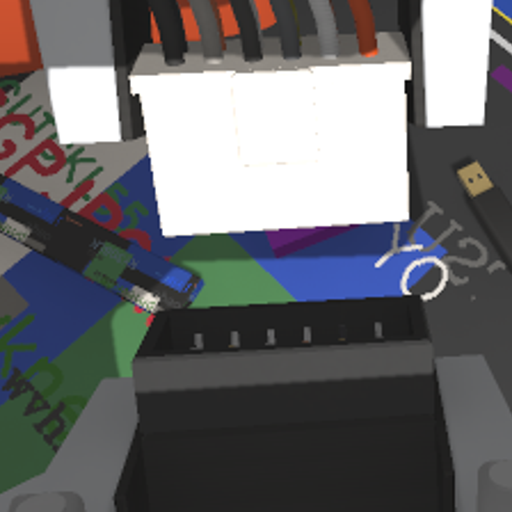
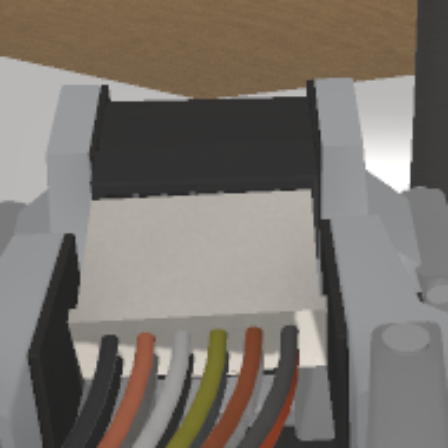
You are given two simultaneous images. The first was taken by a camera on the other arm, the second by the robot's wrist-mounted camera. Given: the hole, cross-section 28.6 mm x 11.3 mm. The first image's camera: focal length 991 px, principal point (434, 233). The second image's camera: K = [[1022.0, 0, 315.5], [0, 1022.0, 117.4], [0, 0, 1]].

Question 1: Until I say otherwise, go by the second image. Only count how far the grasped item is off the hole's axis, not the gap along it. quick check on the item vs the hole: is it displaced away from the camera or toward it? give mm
toward the camera, 8.9 mm

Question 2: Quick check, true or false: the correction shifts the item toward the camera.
False

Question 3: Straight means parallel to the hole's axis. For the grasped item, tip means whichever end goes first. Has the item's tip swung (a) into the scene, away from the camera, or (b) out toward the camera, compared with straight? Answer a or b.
b

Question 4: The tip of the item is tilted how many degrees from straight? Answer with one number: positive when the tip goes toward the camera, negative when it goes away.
+11°
